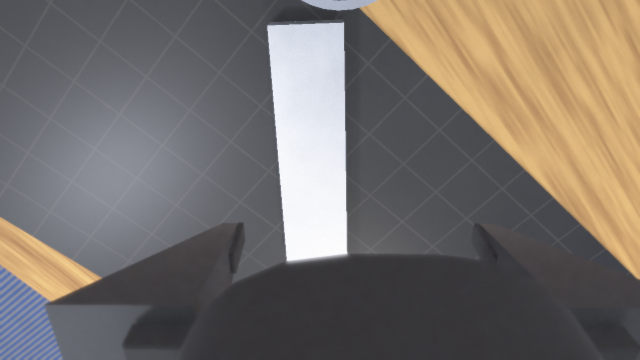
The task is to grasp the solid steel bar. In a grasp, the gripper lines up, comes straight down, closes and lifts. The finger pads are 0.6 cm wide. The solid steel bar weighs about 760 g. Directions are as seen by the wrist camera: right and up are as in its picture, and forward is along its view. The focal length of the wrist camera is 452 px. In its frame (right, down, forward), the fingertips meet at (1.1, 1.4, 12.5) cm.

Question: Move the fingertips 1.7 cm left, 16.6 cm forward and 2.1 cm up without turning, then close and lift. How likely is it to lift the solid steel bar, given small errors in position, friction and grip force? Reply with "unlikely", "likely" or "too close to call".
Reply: likely
